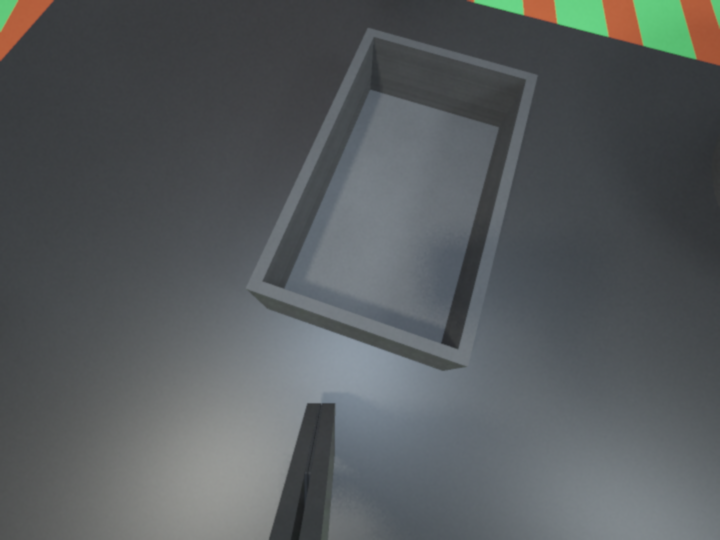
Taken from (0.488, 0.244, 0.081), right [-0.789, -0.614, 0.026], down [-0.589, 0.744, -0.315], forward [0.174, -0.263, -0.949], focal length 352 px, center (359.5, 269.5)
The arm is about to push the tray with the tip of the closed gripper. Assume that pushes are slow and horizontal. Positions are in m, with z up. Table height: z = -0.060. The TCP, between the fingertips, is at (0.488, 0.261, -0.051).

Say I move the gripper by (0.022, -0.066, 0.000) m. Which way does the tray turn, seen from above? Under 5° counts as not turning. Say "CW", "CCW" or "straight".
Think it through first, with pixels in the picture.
The push goes from (321, 427) to (384, 250).
In the picture, it goes mostly up.
The center of mass is at (401, 196).
The push's line passes through the center of mass.
Pushing up, through the center of mass, slides it with almost no turn.
Answer: straight
